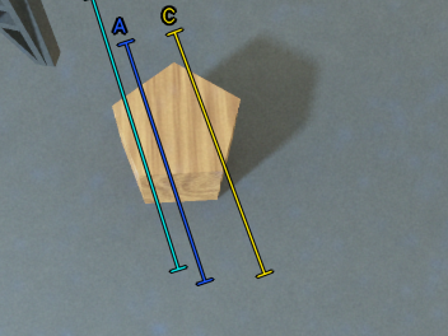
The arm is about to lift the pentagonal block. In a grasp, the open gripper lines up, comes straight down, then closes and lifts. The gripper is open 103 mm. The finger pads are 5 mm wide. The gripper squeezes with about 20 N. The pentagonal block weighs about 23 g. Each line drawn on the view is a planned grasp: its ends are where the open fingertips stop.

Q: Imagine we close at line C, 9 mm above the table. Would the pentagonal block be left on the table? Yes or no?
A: Yes
